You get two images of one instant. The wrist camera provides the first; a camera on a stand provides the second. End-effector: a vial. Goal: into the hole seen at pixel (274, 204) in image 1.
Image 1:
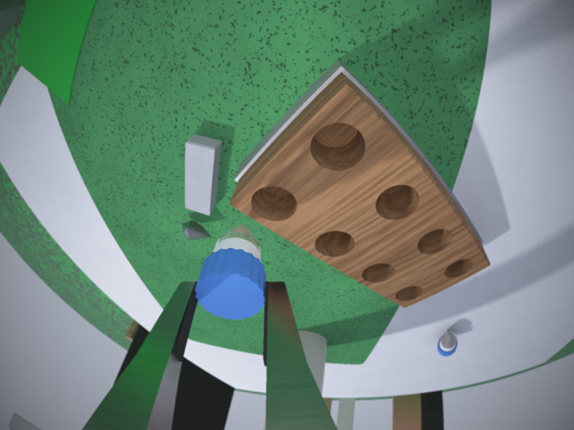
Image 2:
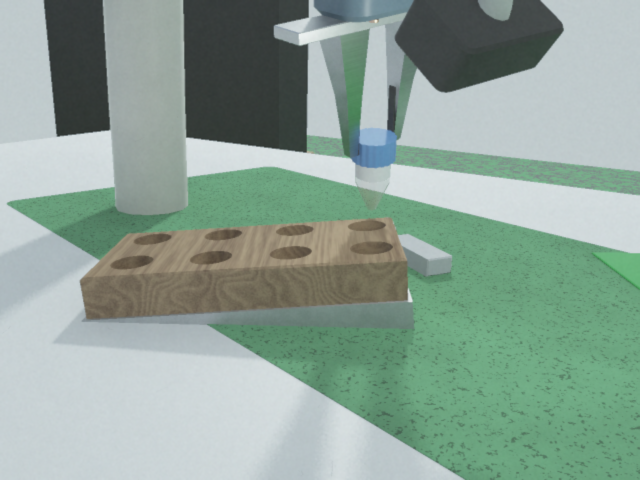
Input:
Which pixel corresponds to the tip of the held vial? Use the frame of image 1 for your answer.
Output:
(242,228)
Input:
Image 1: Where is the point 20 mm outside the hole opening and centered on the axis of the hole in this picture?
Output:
(268,235)
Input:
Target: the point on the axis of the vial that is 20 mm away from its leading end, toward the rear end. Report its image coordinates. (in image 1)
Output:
(237,252)
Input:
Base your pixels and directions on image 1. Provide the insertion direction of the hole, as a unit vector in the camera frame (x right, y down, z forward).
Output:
[0.09, -0.69, 0.72]
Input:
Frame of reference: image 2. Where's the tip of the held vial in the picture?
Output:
(371,208)
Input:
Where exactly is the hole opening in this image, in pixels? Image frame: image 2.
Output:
(366,225)
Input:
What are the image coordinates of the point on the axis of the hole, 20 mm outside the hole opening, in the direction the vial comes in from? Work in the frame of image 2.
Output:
(365,192)
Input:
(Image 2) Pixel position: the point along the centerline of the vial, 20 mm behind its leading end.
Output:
(372,179)
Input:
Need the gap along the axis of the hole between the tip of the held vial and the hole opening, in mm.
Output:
5.2
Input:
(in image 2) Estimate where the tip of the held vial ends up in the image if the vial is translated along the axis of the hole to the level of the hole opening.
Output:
(371,216)
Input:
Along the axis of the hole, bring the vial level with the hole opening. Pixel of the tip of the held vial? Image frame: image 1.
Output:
(244,221)
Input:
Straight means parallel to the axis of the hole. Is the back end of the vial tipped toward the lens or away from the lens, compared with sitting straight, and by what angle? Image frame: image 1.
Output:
Toward the lens, 15°
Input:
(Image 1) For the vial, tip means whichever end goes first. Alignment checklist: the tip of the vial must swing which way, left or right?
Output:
right
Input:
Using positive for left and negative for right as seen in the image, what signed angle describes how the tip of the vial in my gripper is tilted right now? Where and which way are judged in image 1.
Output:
4°
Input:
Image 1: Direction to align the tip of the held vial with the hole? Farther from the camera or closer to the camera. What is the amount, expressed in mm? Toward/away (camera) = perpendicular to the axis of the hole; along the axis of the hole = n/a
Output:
16.7 mm closer
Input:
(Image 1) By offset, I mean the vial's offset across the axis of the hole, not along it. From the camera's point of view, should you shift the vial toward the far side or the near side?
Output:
The near side
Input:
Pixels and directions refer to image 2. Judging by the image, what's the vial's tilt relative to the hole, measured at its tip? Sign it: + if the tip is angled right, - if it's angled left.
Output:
-4°
